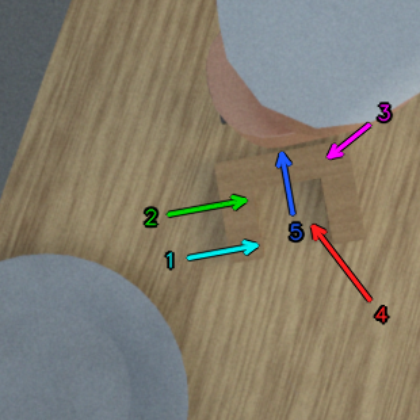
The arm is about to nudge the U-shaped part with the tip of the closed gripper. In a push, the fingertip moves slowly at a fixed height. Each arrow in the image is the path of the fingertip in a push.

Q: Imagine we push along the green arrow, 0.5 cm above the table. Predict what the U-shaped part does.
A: It slides along with almost no turn.

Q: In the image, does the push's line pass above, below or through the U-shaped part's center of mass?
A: Through it

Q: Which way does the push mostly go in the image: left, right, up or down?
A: right

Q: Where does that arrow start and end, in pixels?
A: From (169, 214) to (244, 200)
